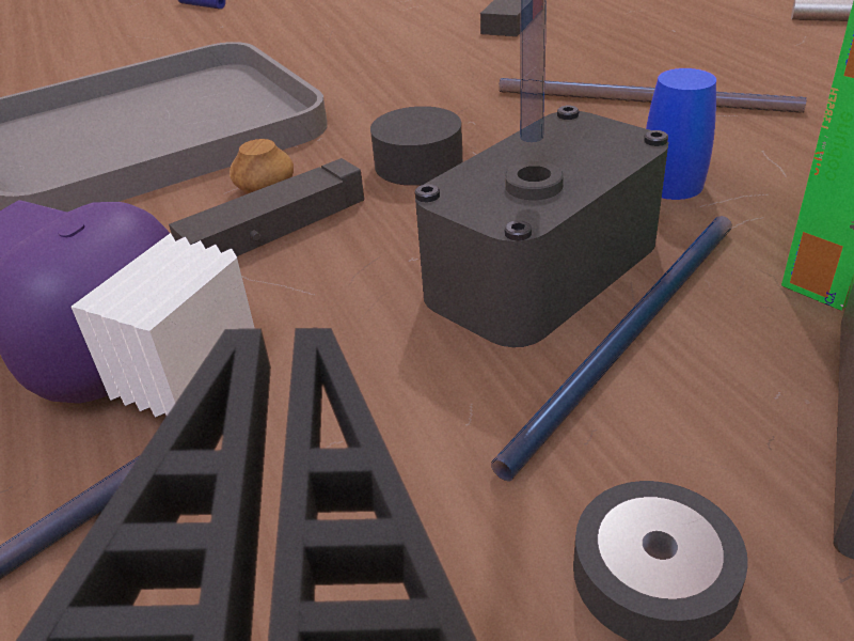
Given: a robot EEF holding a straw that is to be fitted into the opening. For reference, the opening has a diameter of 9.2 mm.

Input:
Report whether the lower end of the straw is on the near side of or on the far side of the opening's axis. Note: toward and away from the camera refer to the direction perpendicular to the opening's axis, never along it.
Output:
near side
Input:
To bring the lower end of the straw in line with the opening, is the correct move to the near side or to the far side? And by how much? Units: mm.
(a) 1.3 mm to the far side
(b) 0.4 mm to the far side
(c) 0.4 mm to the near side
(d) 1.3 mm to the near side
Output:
a
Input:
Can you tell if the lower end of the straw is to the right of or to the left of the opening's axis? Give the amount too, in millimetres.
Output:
0.8 mm left
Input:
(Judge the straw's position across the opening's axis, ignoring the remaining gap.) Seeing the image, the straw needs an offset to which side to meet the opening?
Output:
The right
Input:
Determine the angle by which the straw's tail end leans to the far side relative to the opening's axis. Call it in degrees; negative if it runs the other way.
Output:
0
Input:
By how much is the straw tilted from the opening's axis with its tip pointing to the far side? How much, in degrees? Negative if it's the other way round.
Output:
0
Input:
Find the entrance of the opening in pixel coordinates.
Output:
(534, 173)
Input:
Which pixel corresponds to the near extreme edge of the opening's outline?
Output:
(534, 181)
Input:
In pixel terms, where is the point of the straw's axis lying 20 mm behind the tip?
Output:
(532, 62)
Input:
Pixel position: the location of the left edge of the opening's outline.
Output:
(517, 173)
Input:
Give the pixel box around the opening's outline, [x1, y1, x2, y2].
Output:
[517, 165, 551, 181]
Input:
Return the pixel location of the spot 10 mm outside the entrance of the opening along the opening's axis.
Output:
(534, 139)
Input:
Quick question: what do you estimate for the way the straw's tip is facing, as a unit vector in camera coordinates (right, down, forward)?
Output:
[0.07, 0.78, 0.62]
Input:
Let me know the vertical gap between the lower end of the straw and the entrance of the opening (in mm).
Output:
11.4
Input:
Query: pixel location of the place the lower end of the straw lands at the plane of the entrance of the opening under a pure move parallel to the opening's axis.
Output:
(531, 175)
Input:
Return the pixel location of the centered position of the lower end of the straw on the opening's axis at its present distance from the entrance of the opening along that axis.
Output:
(534, 135)
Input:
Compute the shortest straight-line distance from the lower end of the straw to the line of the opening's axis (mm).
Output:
1.5
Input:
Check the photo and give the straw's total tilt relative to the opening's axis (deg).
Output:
0
